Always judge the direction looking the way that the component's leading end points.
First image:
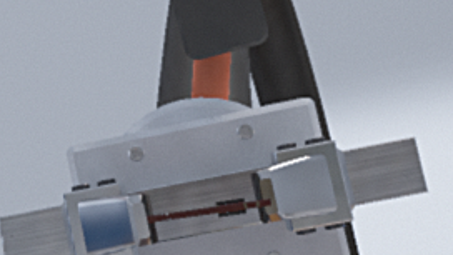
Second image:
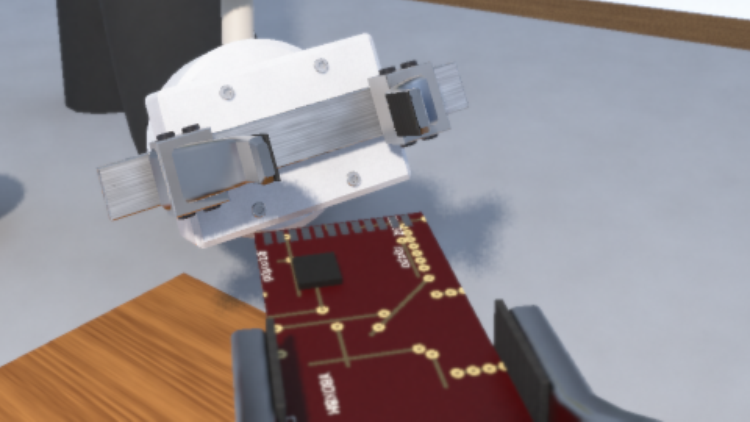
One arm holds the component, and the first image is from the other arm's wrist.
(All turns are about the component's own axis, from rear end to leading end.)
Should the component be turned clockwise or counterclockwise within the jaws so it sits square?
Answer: Clockwise
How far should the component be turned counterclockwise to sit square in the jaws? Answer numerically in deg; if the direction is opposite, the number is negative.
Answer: -2.6
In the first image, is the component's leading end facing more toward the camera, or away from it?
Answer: Toward
